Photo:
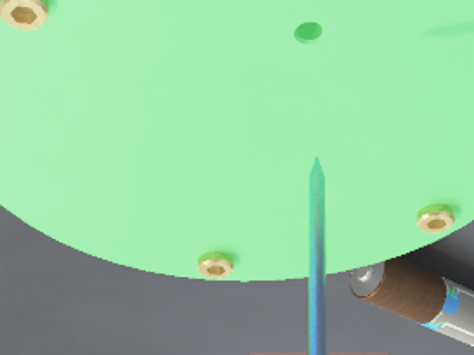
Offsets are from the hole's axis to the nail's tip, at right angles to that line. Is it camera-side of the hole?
No.
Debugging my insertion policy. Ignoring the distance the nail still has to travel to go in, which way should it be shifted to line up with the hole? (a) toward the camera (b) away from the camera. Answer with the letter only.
a
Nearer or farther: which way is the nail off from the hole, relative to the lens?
Farther
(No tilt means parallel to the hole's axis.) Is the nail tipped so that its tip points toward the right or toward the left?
Its tip points toward the right.
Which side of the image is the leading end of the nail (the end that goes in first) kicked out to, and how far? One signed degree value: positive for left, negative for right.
-3°
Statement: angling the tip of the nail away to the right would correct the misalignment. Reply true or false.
false
